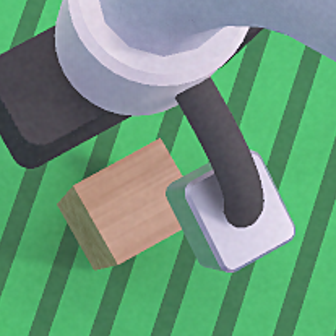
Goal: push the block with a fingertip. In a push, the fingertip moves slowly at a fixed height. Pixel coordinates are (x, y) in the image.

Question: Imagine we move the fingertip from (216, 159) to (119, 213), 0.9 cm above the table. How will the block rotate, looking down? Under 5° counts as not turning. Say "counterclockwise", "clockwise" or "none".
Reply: none
